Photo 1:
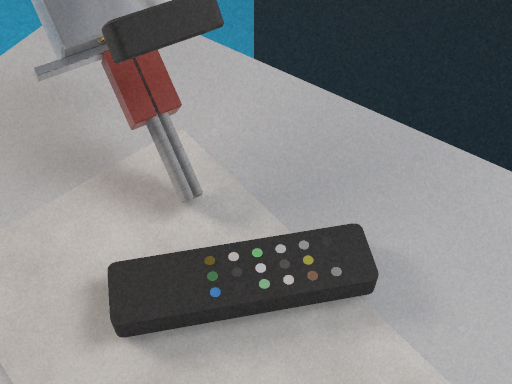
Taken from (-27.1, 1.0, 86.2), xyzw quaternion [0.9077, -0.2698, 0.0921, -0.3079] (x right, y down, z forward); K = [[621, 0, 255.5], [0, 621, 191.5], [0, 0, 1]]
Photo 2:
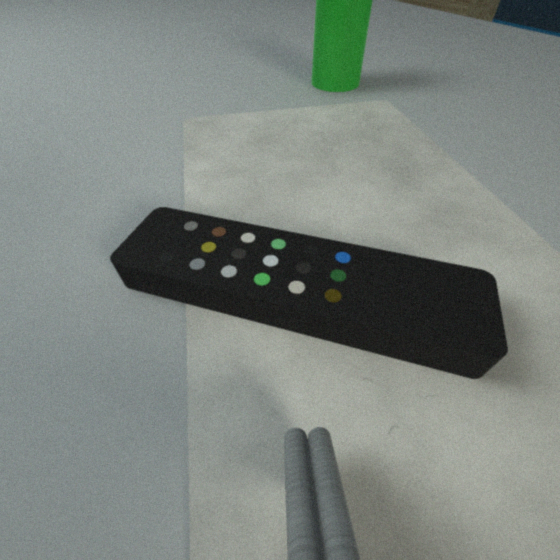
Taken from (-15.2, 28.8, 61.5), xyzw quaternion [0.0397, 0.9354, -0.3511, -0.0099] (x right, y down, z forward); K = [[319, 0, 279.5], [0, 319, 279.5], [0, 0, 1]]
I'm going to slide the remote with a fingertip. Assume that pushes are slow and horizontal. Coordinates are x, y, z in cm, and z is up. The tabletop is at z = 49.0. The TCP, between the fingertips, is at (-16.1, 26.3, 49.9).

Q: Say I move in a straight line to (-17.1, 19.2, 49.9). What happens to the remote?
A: It slides, and turns counterclockwise by about 10° (seen from above).
